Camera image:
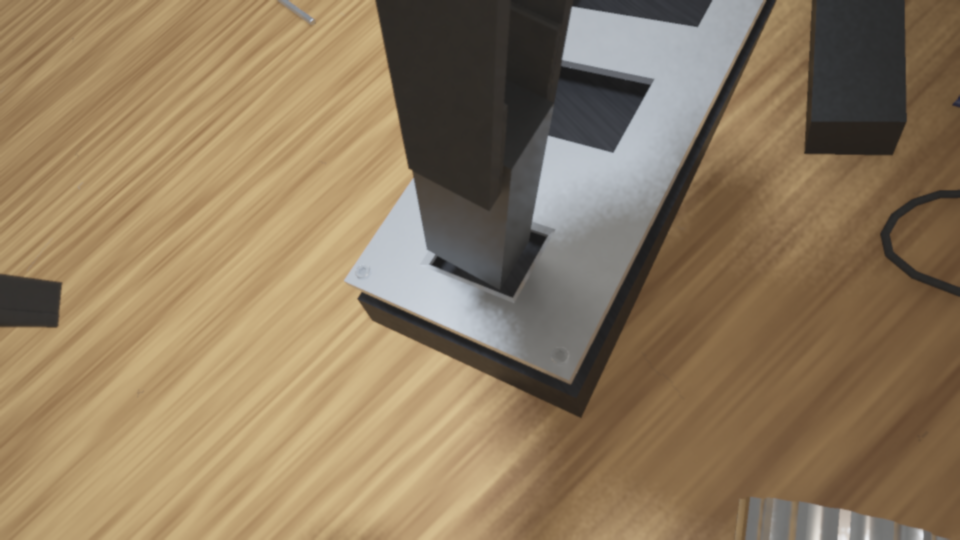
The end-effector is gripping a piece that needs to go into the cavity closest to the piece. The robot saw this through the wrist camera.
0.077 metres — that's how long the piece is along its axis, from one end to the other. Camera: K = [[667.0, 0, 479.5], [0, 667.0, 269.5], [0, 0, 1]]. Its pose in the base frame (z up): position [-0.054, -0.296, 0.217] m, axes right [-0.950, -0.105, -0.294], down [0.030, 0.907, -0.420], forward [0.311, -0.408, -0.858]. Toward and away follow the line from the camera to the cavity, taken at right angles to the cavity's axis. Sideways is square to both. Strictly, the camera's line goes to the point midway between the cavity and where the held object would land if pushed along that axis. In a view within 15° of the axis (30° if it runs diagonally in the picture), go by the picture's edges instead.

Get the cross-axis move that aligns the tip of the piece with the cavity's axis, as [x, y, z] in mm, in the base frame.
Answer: [0.1, -5.1, -0.4]
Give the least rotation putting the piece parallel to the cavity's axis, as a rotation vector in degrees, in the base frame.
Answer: [8, 16, 1]
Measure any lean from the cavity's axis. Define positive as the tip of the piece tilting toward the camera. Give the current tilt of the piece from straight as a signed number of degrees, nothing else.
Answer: -15
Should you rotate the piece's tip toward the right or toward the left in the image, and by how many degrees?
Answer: Toward the right, 10°
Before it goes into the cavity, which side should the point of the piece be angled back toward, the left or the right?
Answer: It should be angled back toward the right.
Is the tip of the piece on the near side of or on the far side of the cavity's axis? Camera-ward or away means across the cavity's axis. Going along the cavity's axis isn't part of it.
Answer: Near side
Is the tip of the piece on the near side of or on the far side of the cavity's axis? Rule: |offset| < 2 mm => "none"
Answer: Near side
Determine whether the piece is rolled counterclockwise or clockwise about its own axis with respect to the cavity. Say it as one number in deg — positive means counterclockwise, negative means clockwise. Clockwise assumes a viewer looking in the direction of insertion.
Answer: -1
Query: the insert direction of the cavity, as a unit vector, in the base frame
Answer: [0.03, 0.07, -1.00]
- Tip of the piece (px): (477, 246)
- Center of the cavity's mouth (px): (486, 247)
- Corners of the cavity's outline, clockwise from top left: (463, 204), (547, 232), (511, 295), (426, 262)
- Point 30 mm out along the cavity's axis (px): (461, 195)
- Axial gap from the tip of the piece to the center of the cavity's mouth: 9.4 mm
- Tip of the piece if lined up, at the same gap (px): (479, 232)
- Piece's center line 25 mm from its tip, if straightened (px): (455, 201)
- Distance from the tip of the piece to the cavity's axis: 5.1 mm
